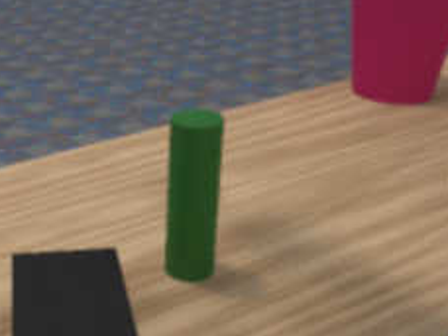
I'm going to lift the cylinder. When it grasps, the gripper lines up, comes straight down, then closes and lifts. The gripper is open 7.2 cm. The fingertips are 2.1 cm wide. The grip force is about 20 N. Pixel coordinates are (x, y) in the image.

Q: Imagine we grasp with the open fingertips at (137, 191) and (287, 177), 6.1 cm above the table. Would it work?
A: No
